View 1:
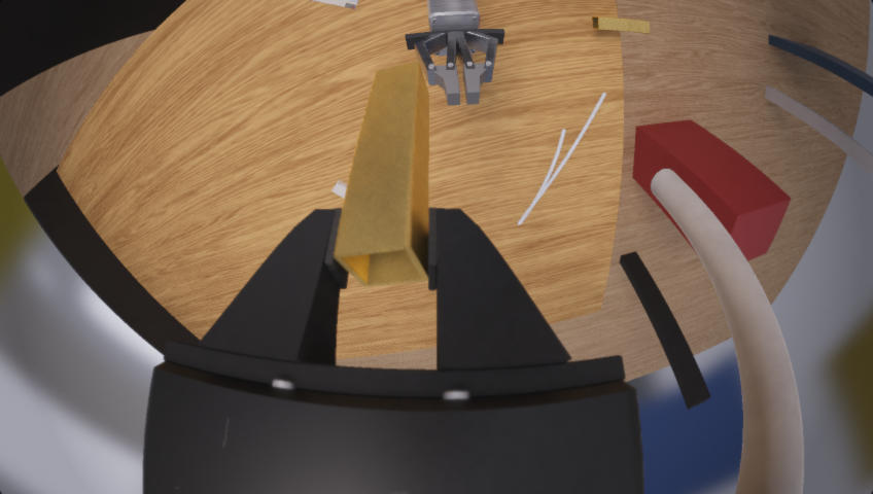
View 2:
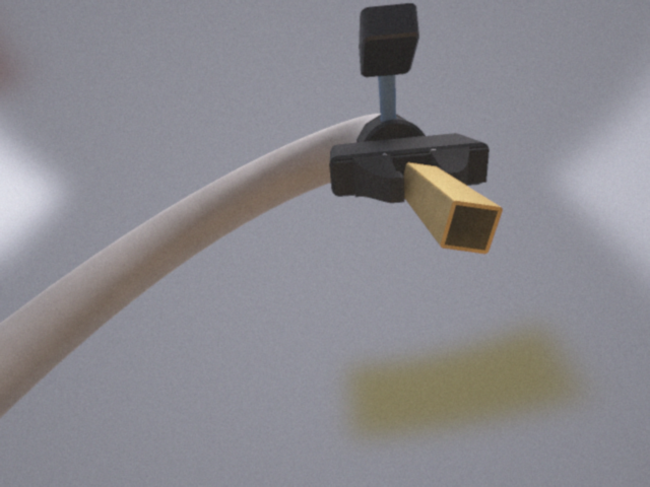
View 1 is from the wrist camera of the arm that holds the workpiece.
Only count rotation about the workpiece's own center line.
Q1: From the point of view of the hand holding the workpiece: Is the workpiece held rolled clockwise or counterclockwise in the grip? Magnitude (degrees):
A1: Counterclockwise, 13°
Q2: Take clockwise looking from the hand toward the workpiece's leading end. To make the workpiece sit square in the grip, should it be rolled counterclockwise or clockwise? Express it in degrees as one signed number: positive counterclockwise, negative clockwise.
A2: -13
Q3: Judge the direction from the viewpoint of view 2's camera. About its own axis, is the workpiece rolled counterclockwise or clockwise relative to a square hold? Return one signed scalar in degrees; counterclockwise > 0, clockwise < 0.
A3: -13
